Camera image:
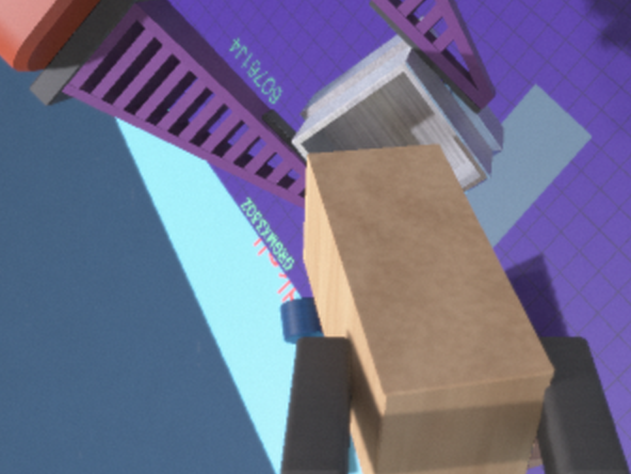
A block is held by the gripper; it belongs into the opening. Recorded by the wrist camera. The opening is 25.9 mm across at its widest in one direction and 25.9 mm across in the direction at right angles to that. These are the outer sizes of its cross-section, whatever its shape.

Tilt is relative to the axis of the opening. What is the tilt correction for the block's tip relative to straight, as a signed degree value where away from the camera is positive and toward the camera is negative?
+9°

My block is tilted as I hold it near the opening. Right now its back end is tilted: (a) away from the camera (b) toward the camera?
a

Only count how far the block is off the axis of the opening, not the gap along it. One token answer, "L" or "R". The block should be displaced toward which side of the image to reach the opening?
R

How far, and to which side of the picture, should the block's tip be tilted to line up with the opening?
26° to the right

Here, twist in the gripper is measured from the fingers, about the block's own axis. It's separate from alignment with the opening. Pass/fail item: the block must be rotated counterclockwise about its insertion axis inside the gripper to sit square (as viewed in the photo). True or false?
True

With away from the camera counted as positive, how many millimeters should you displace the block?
-6 mm

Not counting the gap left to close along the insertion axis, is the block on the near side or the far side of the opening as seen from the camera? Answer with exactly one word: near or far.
far

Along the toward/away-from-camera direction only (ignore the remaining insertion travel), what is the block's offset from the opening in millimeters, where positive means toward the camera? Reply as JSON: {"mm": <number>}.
{"mm": -6}
